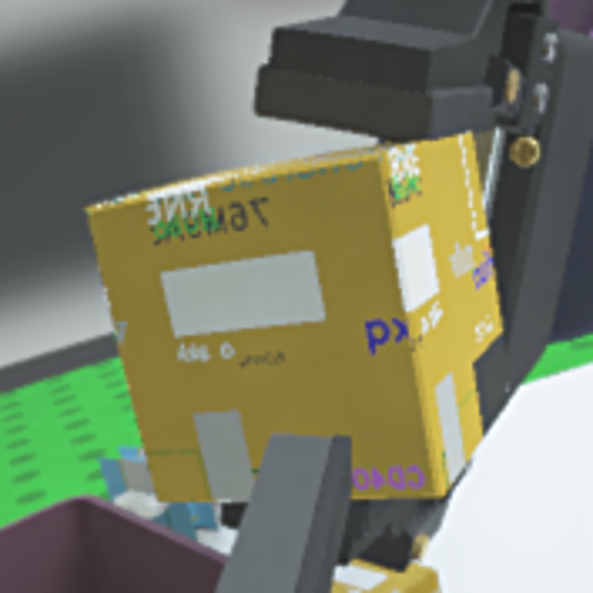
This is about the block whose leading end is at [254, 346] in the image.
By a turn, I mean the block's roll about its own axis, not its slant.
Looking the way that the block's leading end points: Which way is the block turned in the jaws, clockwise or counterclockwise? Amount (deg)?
Clockwise, 19.5°
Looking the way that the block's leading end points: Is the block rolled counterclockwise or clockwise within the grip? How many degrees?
Clockwise, 19.5°
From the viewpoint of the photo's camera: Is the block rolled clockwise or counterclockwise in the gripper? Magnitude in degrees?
Counterclockwise, 19.5°
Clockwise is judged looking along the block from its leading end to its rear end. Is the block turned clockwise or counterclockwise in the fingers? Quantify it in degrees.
Counterclockwise, 19.5°
